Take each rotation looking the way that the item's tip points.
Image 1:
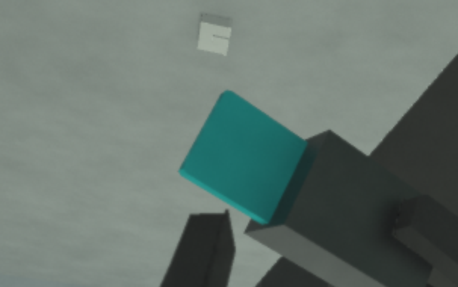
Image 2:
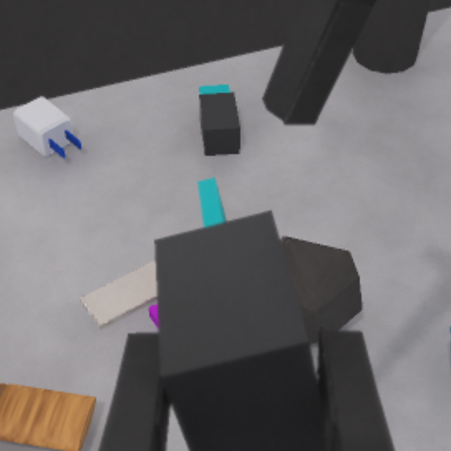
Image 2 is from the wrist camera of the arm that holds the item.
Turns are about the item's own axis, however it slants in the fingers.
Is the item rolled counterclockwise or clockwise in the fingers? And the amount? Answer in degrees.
Counterclockwise, 11.9 degrees
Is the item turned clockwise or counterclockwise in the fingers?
Counterclockwise
